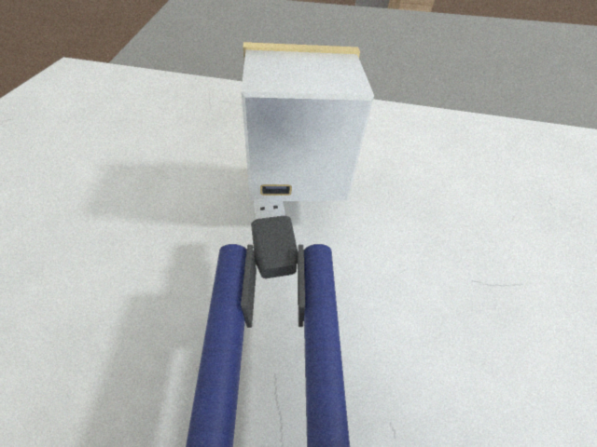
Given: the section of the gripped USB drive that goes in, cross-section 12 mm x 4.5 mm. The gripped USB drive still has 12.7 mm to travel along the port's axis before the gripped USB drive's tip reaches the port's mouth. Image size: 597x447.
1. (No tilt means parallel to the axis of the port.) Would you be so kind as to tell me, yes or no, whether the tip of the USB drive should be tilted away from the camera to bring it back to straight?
Yes
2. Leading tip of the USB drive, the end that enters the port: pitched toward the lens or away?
Toward the lens
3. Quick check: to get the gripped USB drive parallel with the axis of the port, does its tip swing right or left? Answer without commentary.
Right
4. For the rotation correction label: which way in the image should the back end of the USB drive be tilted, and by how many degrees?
Left, 7°
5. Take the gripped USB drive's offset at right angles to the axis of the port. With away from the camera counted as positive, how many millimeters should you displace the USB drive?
5.9 mm
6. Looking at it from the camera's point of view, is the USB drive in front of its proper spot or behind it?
front
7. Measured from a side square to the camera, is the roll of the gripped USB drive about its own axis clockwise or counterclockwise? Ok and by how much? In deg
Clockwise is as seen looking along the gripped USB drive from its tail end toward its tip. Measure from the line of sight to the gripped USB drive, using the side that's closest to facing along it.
Clockwise, 3°
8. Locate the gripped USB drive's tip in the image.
(267, 201)
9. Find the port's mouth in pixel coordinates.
(276, 190)
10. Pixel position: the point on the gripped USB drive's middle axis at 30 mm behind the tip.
(277, 261)
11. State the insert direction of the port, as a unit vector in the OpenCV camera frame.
[-0.07, -0.75, 0.66]
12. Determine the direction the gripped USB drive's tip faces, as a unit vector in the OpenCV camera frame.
[-0.18, -0.76, 0.62]
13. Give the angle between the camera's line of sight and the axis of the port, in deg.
44°
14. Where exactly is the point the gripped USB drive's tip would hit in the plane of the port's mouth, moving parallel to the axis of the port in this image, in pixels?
(267, 180)
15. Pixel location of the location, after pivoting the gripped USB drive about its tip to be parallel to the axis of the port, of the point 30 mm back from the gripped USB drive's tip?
(267, 261)
